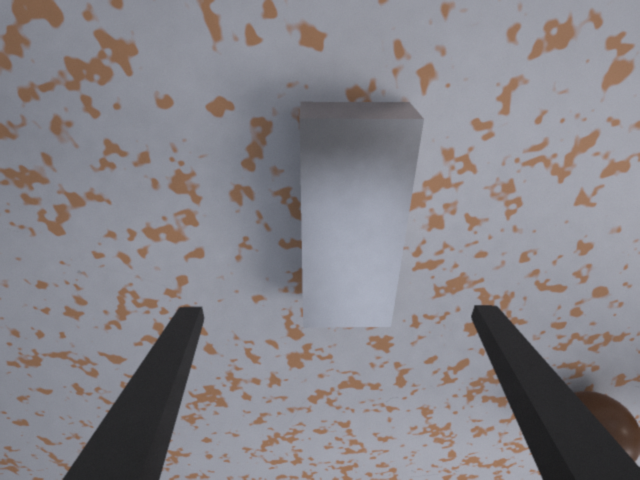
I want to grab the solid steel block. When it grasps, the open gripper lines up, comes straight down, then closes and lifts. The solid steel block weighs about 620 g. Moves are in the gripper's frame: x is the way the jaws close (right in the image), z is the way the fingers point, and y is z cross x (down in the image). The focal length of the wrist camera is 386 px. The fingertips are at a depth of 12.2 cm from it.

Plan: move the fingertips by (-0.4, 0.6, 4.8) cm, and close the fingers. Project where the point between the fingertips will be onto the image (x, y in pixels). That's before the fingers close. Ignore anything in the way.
(322, 242)

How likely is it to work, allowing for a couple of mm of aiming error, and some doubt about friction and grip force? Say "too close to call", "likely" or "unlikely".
likely

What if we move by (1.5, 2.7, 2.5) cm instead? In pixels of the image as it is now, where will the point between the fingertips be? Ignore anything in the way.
(367, 315)

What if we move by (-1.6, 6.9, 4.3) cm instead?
(296, 351)
